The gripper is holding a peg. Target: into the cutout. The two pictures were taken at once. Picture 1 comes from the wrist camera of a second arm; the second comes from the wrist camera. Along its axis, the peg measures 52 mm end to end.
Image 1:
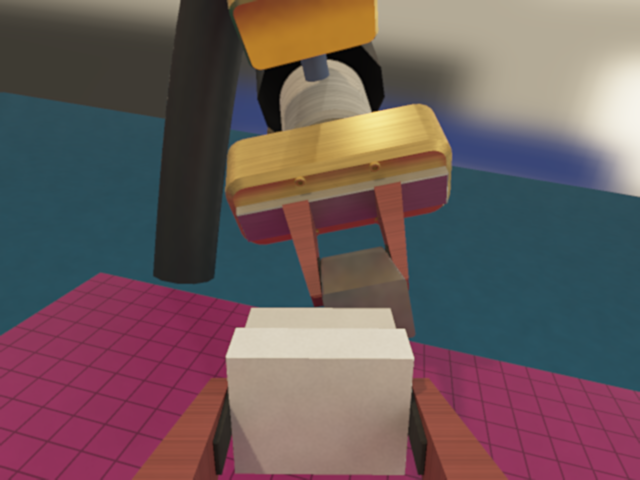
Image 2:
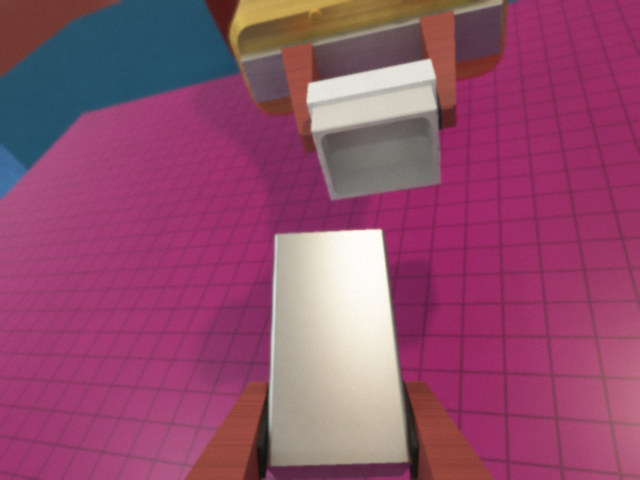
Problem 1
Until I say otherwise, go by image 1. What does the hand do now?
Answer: Tilt the peg's tail end 8.8 degrees towards the camera, pivoting on its tip. Turn it 11.2 degrees counterclockwise, as seen from its tail end. Move the peg 15 mm left and 7 mm towards the camera. Then guide it straight in.
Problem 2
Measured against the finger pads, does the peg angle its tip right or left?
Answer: right
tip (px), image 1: (369,315)
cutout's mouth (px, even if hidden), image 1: (320,354)
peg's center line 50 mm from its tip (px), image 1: (356,275)
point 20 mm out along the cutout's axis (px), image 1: (321,315)
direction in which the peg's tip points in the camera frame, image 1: [0.01, 0.19, -0.98]
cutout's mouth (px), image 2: (379,159)
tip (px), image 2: (330,253)
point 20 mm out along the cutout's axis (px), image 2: (383,206)
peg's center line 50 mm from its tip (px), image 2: (338,462)
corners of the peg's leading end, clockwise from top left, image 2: (274,234), (384,230), (379,270), (282,274)
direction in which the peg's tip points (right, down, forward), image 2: [-0.02, -0.83, 0.56]
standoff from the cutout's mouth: 29 mm
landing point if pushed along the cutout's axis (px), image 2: (331,180)
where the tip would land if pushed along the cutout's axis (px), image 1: (379,371)
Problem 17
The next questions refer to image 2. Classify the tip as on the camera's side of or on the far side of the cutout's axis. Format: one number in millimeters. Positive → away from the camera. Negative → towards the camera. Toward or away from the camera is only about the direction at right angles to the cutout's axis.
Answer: 7
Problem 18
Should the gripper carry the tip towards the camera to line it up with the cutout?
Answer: yes
